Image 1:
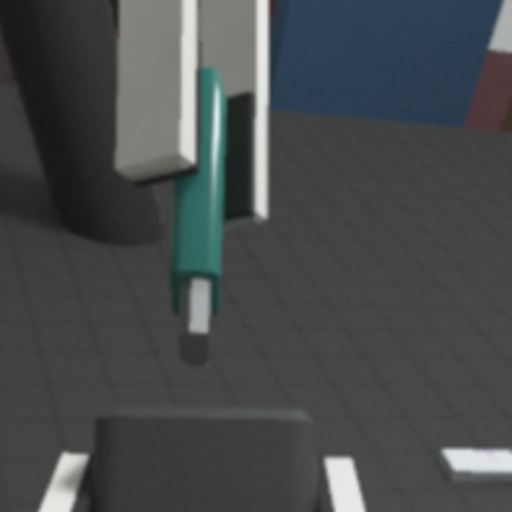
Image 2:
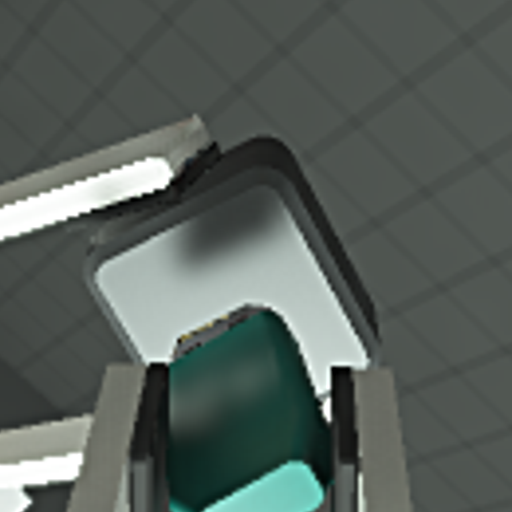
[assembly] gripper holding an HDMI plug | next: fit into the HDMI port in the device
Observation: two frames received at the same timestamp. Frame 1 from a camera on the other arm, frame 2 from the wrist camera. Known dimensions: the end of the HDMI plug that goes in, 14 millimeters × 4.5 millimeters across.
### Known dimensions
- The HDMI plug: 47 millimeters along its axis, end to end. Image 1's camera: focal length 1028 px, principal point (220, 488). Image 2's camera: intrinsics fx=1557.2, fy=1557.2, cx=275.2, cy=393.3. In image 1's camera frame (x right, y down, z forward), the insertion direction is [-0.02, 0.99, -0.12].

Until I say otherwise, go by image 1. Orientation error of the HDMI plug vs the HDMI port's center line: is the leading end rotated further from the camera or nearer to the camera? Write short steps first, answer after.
Leading end at (193, 351)
30 mm back along its center line: (199, 179)
If it were straight, that would be at (197, 167)
The difference has a component of 10.1 px further from the camera
At about 2.64 px/mm, that's 10.1 / 2.64 = 3.8 mm
Its tail end leans asin(3.8 / 30) = 7° that way, so its leading end points nearer to the camera
Answer: Nearer
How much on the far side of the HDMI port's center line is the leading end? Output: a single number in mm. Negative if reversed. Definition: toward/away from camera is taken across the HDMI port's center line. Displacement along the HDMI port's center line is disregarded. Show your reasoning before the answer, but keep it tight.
Image 1: leading end at (193, 351), HDMI port at (215, 421)
Image 2: leading end at (221, 338), HDMI port at (221, 336)
Let g be the gap along the axis, d the offset away from image 1's camera, and s the offset to the right in image 1
s ≈ -3.7 mm
In image 1 it looks 10.9 mm out along the axis: 0.98 g - 0.19 d = 10.9
In image 2 it looks 0.0 mm across the axis (right is positive): 0.81 d + 0.58 s = 0.0
Solving: g = 11.6 mm, d = 2.6 mm
Answer: 2.6
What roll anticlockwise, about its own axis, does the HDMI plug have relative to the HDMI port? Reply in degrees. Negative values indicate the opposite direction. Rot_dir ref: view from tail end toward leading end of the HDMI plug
1
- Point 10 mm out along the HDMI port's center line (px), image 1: (216, 357)
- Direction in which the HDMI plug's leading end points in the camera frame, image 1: [-0.03, 0.97, -0.25]
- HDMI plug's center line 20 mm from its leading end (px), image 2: (235, 400)
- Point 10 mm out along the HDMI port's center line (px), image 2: (218, 367)
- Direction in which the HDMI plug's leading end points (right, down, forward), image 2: [-0.11, -0.37, 0.92]
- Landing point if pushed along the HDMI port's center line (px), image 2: (225, 303)
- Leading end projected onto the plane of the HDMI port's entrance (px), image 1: (191, 424)
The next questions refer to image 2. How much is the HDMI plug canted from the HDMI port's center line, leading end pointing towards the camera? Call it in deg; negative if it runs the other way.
-4
